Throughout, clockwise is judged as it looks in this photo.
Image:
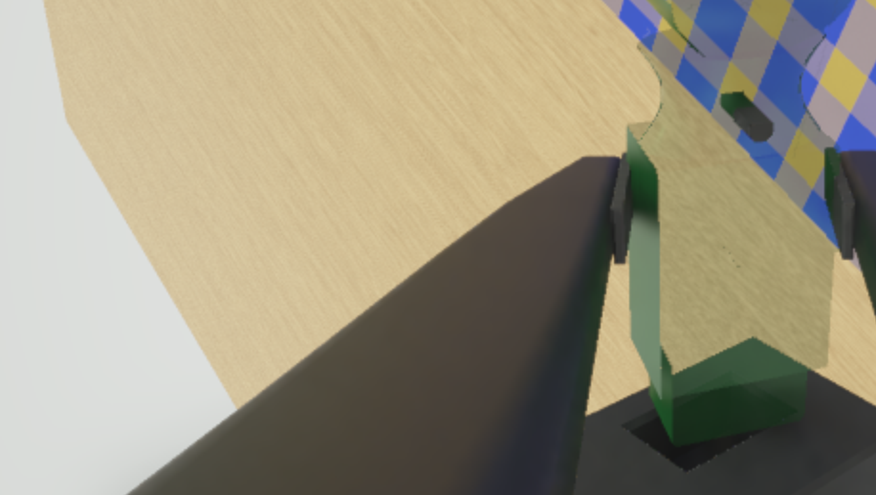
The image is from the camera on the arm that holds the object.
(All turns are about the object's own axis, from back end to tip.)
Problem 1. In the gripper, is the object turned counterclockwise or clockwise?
counterclockwise
